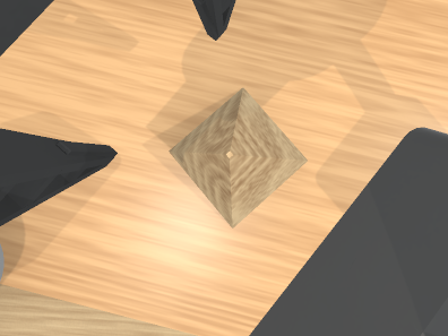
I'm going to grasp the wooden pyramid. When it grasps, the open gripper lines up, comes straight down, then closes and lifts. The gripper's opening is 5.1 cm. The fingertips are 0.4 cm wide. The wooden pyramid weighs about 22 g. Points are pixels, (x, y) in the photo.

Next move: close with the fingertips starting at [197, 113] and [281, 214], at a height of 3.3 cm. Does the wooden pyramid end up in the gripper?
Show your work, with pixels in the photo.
Way in: clear.
The fingers overlap it by 1.7 cm from their tips.
Width at the pads: 1.6 cm
Once gripped, the pads press on it about 25° from head-on.
Weight: about 22 g
Center of mass: [236, 155], 0.1 cm horizontally from the middle of where it's gripped
The pads can hold that.
Answer: Yes.
